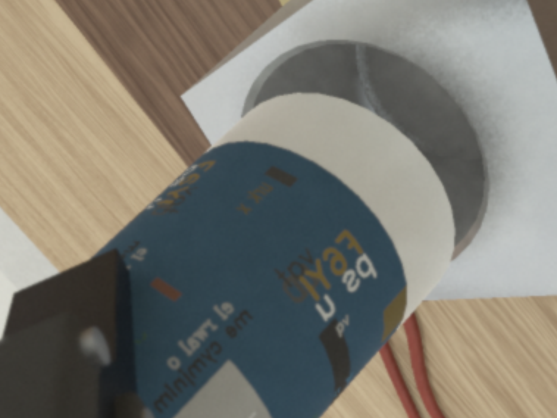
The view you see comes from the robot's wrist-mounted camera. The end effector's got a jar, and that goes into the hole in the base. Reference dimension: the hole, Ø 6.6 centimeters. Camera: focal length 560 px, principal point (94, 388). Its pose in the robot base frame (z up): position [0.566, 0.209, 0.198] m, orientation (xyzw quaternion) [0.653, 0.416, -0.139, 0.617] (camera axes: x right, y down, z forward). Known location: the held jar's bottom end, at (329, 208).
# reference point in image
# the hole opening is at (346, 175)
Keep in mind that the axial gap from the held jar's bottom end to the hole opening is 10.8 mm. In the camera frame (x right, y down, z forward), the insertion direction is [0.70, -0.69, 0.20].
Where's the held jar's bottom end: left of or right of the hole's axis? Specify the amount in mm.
3.0 mm right
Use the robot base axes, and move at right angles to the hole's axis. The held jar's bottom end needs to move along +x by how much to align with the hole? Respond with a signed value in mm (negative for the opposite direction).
-2.7
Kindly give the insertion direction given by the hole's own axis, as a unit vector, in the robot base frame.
[0.00, 0.00, -1.00]
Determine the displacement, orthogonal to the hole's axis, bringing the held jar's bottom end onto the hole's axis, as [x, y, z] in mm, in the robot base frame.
[-2.7, -1.3, 0.0]
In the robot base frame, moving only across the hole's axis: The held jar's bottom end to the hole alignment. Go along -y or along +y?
-y
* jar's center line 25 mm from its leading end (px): (269, 270)
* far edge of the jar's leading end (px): (281, 256)
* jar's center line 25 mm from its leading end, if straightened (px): (269, 270)
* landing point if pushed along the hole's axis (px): (354, 182)
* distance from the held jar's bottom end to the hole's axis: 3.0 mm
